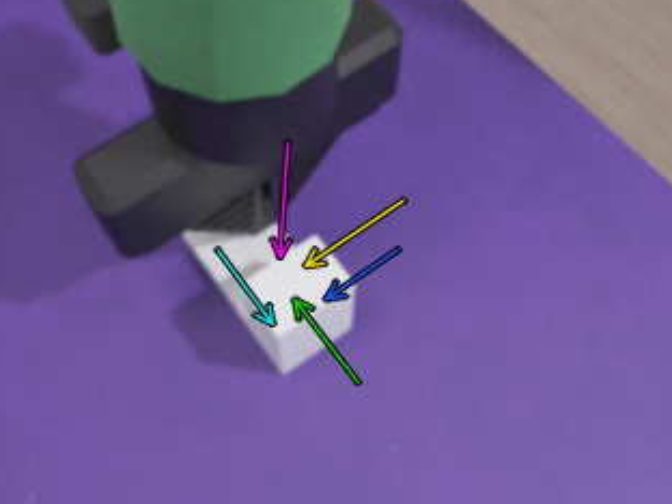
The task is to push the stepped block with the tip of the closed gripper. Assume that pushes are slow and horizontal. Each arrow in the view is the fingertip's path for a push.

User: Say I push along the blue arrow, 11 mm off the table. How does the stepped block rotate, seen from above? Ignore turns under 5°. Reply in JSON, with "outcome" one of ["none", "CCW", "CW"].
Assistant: {"outcome": "CW"}
